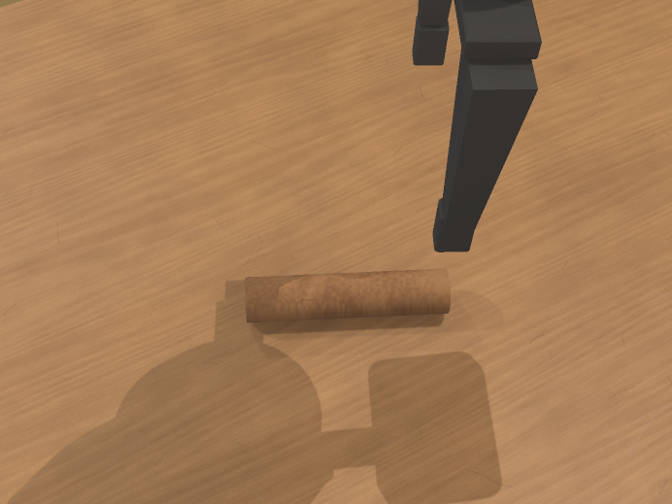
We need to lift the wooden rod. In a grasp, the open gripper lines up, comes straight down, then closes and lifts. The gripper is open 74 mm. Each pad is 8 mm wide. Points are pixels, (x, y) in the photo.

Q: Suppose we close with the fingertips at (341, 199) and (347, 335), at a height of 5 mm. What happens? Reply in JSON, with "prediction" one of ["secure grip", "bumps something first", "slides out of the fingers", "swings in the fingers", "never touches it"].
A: {"prediction": "secure grip"}
